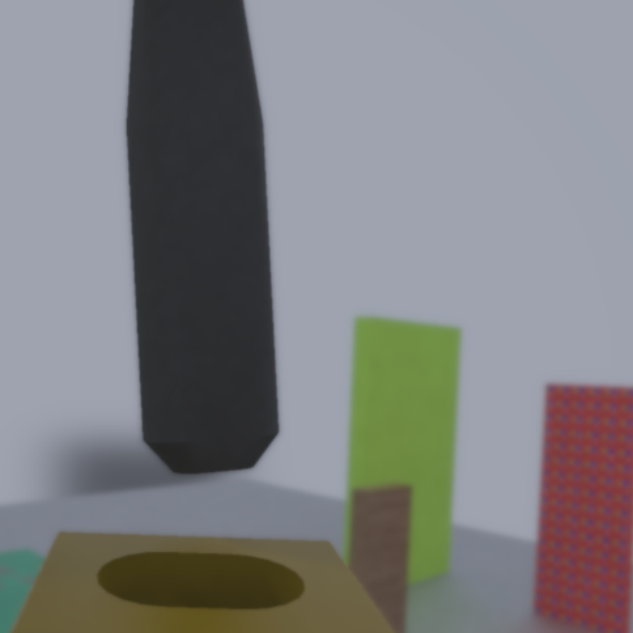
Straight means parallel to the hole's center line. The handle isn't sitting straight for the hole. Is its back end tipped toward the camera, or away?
Away
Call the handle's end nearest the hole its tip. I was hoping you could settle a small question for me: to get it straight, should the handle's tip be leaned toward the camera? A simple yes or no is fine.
No
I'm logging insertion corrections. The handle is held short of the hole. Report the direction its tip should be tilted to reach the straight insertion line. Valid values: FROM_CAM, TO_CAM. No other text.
FROM_CAM
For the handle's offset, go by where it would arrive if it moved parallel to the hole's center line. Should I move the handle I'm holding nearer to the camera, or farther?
I should move it nearer.
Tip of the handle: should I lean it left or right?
Left.
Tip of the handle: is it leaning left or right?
Right.
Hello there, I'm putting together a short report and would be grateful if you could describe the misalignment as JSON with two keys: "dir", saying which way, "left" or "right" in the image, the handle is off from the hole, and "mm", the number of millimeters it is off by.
{"dir": "right", "mm": 0.7}
